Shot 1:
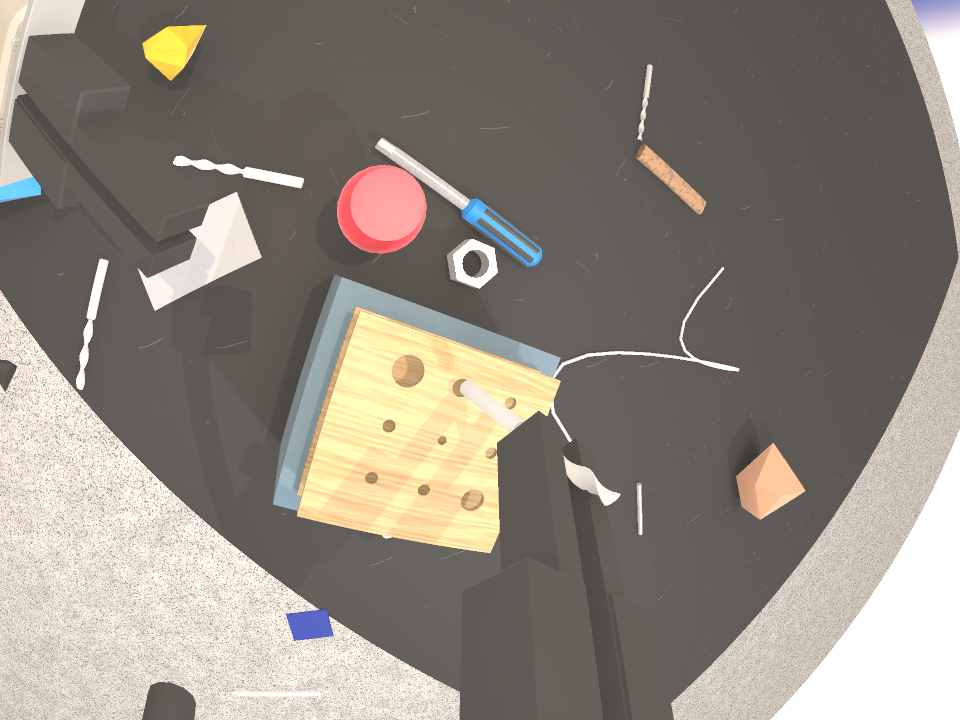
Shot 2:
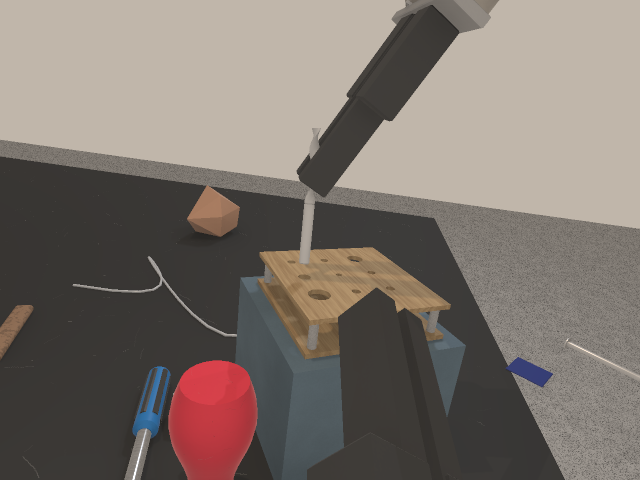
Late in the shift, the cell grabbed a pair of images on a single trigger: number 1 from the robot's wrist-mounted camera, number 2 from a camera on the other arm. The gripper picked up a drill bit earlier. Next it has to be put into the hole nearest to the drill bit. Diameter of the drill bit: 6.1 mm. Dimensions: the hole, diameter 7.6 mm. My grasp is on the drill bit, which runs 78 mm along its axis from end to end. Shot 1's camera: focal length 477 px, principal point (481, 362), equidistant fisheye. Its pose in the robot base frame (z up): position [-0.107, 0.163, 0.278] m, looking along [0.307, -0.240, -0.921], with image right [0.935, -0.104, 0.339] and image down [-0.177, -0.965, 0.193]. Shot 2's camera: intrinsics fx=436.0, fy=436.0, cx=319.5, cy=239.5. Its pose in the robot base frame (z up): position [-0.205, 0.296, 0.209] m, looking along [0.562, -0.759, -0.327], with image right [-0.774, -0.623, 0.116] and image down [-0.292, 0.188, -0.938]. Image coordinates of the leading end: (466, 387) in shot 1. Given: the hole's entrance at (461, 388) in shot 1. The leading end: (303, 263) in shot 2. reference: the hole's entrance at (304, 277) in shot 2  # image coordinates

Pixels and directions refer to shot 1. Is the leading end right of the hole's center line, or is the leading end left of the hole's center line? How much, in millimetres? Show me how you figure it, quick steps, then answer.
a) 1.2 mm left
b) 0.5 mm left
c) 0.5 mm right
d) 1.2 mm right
Leading end at (466, 387), hole at (461, 388)
Gap along the axis ≈ 9.7 mm
Pushed straight in, it lands at (458, 381)
Its miss has a component of 2.9 px left
Scale that way ≈ 2.4 px/mm
Offset = 2.9 / 2.4 = 1.2 mm
Answer: a
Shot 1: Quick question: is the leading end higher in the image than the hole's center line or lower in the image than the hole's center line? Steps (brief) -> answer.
Leading end at (466, 387), hole at (461, 388)
Gap along the axis ≈ 9.7 mm
Pushed straight in, it lands at (458, 381)
Its miss has a component of 7.0 px up in the image
Scale that way ≈ 2.42 px/mm
Offset = 7.0 / 2.42 = 2.9 mm
Answer: higher
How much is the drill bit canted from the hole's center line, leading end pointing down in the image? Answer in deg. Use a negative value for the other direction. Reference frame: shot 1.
-10
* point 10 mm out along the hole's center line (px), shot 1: (469, 394)
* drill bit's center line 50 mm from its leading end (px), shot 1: (547, 450)
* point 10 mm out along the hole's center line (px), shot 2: (306, 261)
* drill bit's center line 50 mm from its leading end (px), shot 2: (311, 178)
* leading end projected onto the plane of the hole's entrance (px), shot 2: (302, 278)
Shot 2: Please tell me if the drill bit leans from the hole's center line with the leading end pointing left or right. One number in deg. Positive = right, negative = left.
1
